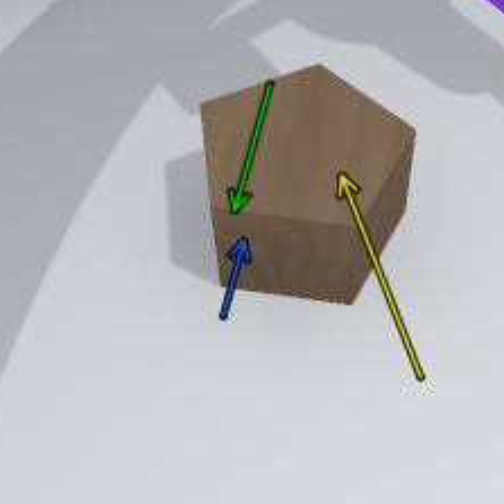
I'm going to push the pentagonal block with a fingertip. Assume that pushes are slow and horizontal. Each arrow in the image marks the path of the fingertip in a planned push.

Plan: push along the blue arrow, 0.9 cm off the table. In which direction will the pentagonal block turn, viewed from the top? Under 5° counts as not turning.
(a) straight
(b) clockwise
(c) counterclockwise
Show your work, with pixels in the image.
The push goes from (223, 317) to (243, 240).
In the image, it goes mostly up.
The center of mass is at (301, 185). Projected to the push's height, it's at (301, 209).
The push's line passes left of the center of mass.
Pushing up, left of the center of mass, turns it clockwise.
Answer: b
